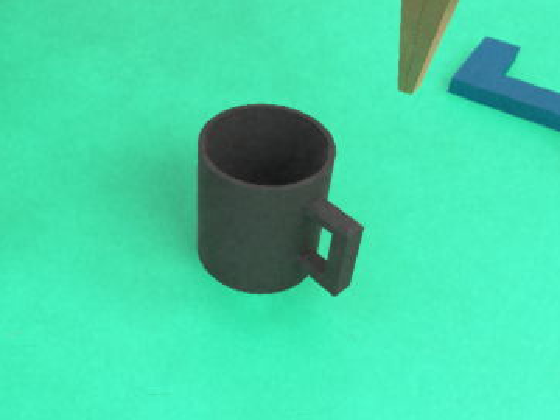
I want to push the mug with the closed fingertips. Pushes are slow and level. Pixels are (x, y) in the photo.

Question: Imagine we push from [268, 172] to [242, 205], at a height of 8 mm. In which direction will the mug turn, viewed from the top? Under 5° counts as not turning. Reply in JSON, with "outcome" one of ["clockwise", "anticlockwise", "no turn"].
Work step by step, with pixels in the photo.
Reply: In the photo, it goes mostly down.
The center of mass is at [268, 211]. Projected to the push's height, it's at [264, 242].
The push's line passes left of the center of mass.
Pushing down, left of the center of mass, turns it counterclockwise.
Answer: {"outcome": "anticlockwise"}
